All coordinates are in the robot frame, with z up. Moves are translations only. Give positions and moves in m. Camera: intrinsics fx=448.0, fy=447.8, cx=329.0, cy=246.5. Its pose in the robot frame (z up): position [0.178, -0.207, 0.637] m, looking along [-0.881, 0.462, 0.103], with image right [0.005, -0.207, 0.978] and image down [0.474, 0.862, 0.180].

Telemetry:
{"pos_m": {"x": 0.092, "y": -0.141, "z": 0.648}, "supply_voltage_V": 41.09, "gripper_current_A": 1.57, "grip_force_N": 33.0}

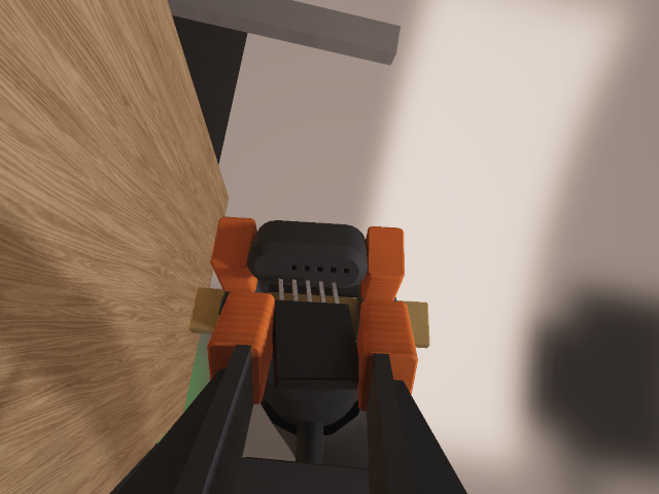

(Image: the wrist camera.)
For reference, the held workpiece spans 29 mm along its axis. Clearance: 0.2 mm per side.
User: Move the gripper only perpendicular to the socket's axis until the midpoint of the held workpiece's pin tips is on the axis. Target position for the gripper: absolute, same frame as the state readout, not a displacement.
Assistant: {"x": 0.092, "y": -0.143, "z": 0.651}
